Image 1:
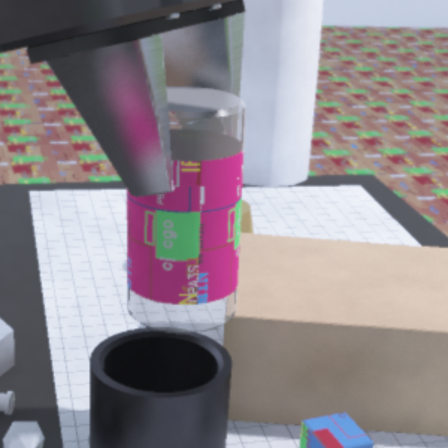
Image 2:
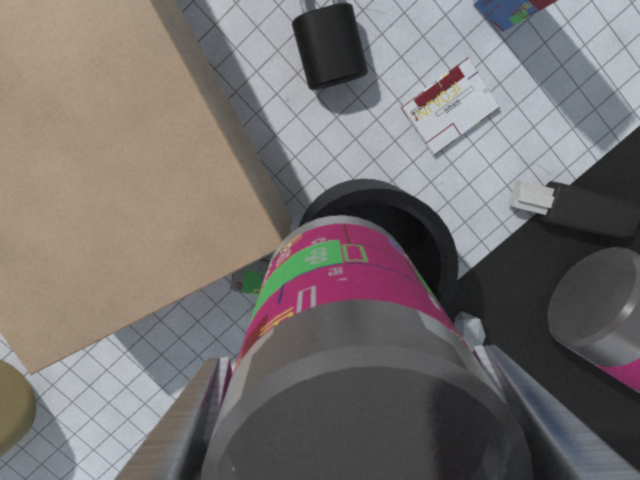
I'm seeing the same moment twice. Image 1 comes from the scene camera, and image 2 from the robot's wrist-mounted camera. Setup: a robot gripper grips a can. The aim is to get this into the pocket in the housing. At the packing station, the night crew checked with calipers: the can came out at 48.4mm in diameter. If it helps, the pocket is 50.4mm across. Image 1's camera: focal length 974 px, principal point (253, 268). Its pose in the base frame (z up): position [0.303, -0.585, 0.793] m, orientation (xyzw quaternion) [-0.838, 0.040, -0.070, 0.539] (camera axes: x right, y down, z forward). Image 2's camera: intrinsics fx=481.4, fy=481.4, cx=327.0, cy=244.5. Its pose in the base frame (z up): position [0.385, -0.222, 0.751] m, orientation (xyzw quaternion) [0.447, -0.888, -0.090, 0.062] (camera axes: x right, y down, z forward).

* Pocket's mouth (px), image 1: (161, 359)
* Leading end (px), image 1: (181, 311)
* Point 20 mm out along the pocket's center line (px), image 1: (163, 319)
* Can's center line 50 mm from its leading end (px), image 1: (184, 204)
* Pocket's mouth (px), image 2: (375, 272)
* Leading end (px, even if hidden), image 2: (339, 285)
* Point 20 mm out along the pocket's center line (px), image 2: (382, 288)
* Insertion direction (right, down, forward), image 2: [-0.03, -0.21, 0.98]
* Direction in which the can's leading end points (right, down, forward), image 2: [-0.02, -0.25, 0.97]
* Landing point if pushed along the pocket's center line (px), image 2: (336, 271)
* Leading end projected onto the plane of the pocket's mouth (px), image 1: (180, 347)
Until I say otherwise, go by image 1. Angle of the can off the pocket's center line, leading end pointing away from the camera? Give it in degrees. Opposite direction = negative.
-1
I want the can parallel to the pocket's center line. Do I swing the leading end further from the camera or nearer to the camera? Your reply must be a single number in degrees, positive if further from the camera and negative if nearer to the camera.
1
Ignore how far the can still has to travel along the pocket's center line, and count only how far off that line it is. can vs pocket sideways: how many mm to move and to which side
8.0 mm, left
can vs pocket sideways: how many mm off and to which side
8.0 mm, right
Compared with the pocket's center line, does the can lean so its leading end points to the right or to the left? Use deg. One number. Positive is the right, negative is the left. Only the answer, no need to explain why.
1
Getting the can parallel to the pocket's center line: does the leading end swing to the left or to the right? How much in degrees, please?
Left, 1 degree
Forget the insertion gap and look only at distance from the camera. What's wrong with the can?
Too far from the camera.
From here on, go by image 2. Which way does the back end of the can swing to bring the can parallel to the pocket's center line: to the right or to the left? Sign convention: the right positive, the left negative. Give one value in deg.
1
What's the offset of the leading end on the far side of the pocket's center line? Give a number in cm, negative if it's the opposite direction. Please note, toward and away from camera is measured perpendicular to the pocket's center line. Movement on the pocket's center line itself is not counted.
-0.51
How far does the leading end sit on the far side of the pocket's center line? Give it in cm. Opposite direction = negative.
-0.51
